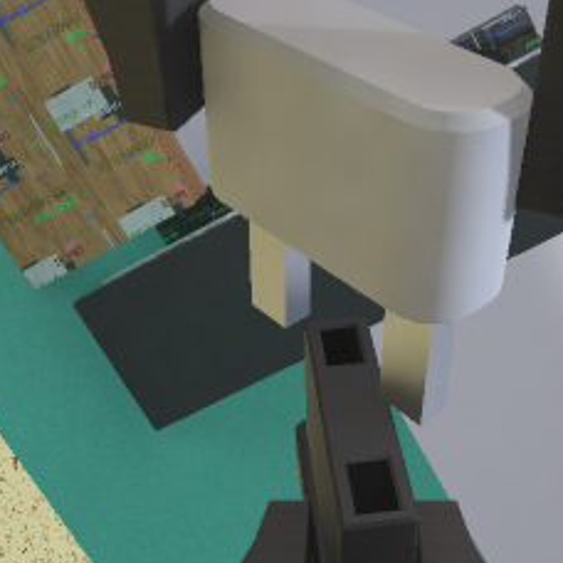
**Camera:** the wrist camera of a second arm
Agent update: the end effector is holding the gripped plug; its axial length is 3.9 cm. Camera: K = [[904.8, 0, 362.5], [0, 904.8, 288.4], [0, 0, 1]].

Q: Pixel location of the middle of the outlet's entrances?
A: [355, 407]

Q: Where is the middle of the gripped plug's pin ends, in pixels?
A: [342, 356]

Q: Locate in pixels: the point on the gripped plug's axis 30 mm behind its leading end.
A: [351, 128]

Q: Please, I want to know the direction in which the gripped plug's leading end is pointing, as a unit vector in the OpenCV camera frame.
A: [-0.04, 0.79, 0.62]

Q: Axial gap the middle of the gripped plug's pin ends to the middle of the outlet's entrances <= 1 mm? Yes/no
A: yes

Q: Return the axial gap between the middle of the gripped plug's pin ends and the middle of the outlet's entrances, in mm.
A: 1 mm

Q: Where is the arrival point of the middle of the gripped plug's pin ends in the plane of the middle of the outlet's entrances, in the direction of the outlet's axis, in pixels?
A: [342, 360]

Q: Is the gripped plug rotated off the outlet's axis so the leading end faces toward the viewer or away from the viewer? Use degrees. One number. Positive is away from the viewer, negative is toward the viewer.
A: 1

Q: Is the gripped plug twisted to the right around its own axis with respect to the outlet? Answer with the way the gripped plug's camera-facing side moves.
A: yes

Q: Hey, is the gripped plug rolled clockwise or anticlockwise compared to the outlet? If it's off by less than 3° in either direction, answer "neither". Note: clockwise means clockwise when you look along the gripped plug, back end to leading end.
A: anticlockwise

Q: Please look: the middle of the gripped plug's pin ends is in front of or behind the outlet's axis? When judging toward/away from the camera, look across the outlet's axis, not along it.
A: behind

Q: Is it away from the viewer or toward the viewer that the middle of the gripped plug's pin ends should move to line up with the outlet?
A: toward

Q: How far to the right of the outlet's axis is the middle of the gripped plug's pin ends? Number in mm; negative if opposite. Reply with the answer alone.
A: -2

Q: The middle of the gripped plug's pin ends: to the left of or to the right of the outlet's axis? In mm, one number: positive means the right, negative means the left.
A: -2

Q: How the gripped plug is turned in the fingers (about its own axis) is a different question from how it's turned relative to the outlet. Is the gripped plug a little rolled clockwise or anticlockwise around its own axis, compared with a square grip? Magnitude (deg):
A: clockwise, 25°
